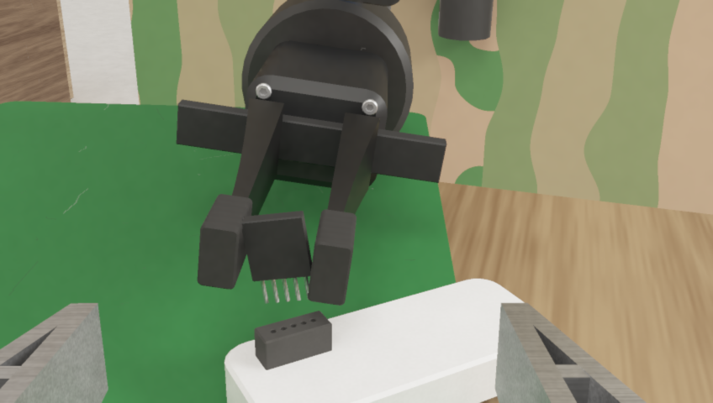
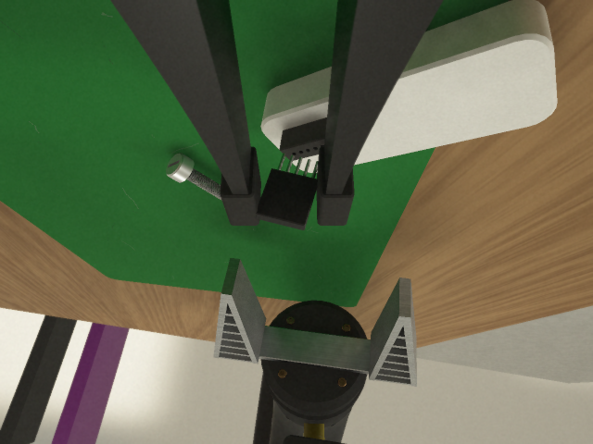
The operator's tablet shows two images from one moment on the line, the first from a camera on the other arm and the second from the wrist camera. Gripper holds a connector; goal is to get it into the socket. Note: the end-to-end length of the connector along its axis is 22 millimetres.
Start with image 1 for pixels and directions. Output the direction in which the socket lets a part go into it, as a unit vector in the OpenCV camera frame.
[-0.02, 0.91, 0.40]
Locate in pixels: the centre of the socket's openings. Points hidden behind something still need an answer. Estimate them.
[293, 325]
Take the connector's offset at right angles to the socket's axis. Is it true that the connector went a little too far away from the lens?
Yes
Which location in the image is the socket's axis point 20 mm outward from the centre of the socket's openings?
[292, 249]
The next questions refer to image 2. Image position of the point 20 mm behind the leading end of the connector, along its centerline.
[281, 216]
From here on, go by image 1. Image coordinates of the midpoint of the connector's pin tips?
[287, 300]
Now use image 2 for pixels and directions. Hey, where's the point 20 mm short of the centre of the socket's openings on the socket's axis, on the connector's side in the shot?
[300, 208]
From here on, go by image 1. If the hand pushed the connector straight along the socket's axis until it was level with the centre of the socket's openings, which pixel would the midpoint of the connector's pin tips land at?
[288, 318]
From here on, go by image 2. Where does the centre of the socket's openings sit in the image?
[307, 150]
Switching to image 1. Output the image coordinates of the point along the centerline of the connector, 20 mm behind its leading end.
[273, 223]
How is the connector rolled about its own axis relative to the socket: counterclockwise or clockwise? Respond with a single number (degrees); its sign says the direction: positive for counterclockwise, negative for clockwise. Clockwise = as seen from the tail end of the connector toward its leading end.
-31
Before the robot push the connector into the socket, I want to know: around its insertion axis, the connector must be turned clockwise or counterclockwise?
Counterclockwise
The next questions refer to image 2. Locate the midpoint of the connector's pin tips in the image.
[301, 158]
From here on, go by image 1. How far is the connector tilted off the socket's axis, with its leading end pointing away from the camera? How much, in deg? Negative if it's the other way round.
-2
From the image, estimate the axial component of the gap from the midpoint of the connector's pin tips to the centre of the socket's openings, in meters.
0.0049 m
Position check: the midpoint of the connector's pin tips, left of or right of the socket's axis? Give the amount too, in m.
left, 0.0012 m
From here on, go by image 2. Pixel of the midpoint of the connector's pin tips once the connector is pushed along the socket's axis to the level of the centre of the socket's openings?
[303, 144]
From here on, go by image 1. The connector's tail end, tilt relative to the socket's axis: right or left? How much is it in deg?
left, 8 deg
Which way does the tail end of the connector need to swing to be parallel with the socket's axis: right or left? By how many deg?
right, 8 deg
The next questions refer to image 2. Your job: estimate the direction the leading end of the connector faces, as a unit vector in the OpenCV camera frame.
[0.27, -0.87, 0.42]
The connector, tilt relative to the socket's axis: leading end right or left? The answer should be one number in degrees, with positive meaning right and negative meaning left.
9
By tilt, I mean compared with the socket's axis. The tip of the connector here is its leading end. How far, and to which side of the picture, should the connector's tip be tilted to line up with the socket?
9° to the left
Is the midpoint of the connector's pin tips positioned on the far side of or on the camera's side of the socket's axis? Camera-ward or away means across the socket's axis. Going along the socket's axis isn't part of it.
camera's side
